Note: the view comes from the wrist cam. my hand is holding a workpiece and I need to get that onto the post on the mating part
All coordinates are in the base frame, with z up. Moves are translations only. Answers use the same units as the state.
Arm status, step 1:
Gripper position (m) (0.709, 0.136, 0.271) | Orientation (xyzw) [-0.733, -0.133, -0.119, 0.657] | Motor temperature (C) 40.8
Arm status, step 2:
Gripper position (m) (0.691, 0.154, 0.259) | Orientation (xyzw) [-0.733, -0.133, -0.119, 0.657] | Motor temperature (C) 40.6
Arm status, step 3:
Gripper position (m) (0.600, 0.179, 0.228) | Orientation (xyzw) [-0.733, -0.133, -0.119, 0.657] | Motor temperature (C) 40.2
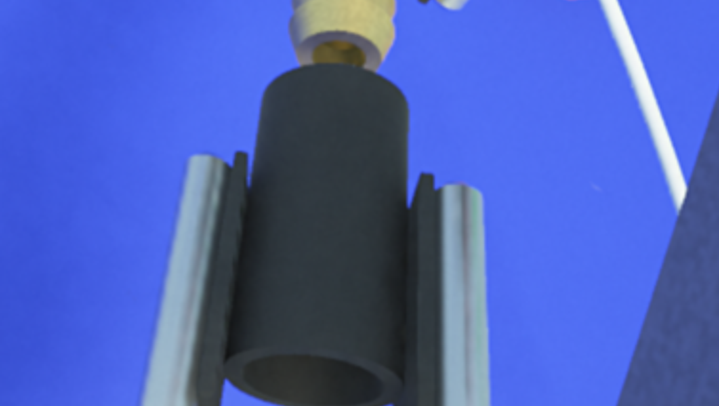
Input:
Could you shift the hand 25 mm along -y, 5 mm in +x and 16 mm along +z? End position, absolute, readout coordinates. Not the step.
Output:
(0.605, 0.154, 0.244)
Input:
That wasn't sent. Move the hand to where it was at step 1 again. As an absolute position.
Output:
(0.709, 0.136, 0.271)
